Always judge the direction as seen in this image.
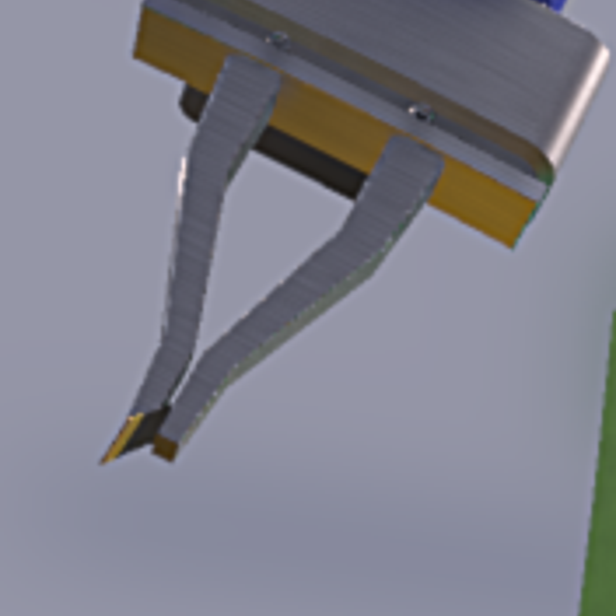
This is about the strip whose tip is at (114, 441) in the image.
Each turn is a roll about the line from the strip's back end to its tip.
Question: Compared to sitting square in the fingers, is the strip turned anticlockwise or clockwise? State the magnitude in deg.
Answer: clockwise, 6.2°
